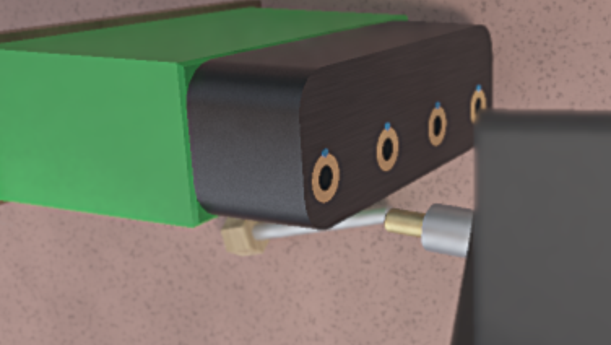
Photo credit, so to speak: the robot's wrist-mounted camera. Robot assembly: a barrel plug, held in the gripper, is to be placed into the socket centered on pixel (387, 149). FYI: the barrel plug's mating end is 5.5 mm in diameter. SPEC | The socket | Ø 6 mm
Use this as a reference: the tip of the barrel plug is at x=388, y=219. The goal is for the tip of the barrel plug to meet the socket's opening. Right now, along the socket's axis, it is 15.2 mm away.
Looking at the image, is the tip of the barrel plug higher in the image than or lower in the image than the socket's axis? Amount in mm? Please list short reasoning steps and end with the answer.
Tip at x=388, y=219, socket at x=387, y=149
Gap along the axis ≈ 15.2 mm
Pushed straight in, it lands at x=328, y=211
Its miss has a component of 68.6 px down in the image
Scale that way ≈ 4.19 px/mm
Offset = 68.6 / 4.19 = 16.4 mm
Answer: lower, 16.4 mm

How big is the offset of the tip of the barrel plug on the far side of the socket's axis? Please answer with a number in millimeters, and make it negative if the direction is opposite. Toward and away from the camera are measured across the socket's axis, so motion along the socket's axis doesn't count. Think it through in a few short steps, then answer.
Tip at x=388, y=219, socket at x=387, y=149
Gap along the axis ≈ 15.2 mm
Pushed straight in, it lands at x=328, y=211
Its miss has a component of 51.1 px towards the camera
Scale that way ≈ 2.1 px/mm
Offset = 51.1 / 2.1 = 24.3 mm
Answer: -24.3
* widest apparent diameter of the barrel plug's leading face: 17 px
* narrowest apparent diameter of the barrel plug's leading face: 8 px
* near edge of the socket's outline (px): x=381, y=148
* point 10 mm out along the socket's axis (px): x=423, y=152
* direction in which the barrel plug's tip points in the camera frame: [-0.93, -0.15, 0.34]
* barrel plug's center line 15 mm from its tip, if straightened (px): x=449, y=227
